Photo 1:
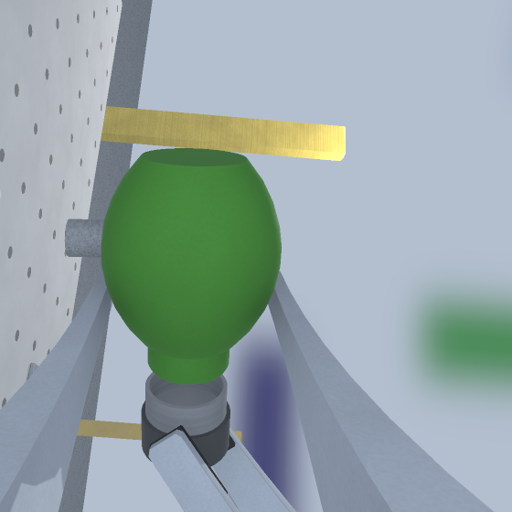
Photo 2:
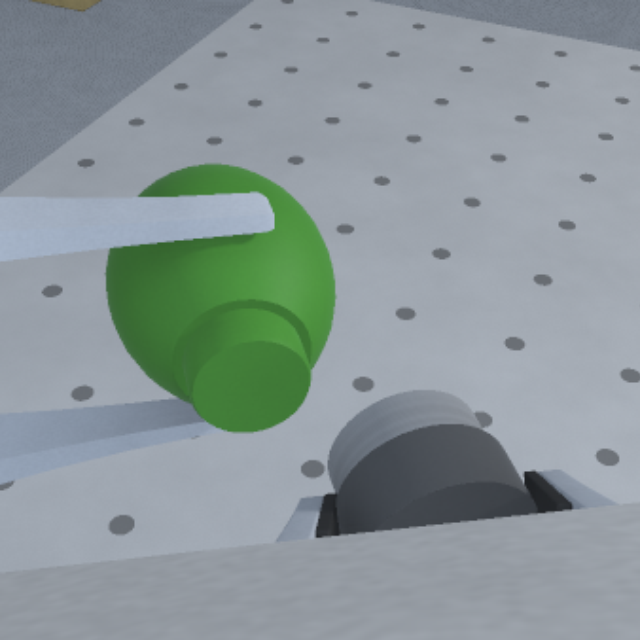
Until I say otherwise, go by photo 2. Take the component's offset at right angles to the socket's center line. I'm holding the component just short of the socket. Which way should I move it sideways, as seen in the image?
Right.
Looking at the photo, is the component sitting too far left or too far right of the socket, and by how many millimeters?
Too far left, 22.4 mm
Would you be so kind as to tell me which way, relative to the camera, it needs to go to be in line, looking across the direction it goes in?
Away from the camera
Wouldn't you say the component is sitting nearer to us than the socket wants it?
Yes
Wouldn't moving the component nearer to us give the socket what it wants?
No
